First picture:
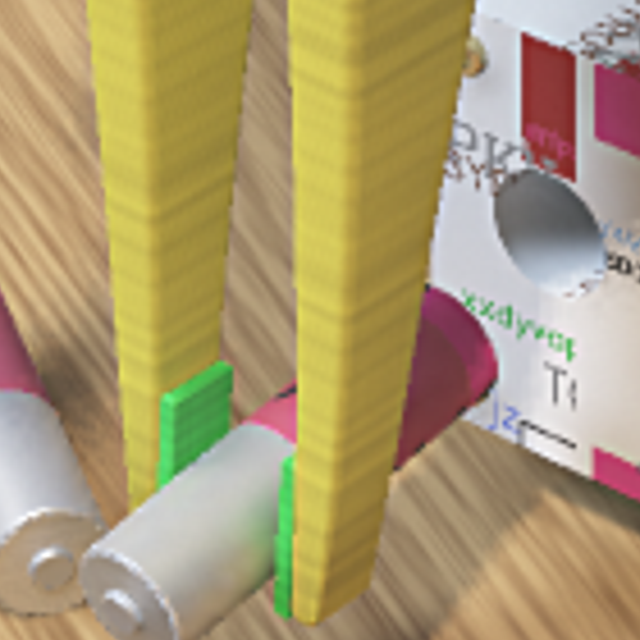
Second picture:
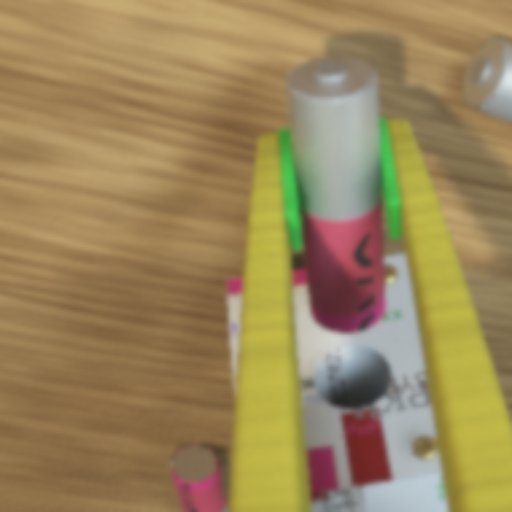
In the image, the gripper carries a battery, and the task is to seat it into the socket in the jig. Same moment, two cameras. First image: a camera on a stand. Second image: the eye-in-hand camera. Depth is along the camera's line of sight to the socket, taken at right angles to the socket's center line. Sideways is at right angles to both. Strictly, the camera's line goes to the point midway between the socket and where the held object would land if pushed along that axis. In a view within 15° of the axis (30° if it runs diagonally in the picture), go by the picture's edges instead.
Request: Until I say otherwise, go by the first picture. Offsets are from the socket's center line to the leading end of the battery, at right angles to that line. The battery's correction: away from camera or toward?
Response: Toward the camera.

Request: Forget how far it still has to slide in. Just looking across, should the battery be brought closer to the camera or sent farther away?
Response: closer

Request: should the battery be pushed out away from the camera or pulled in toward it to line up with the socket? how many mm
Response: pulled in toward the camera, 4.3 mm

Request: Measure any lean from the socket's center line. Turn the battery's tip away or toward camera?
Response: away

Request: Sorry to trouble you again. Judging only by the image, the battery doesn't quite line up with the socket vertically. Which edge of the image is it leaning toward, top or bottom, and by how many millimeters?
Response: Bottom, 2.8 mm

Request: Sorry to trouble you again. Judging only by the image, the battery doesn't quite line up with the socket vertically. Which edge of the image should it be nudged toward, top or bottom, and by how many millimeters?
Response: Top, 2.8 mm

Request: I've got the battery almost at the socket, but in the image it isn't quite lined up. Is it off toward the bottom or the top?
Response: bottom

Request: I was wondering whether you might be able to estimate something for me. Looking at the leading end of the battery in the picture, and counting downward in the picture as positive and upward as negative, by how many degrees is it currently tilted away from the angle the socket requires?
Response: -4°
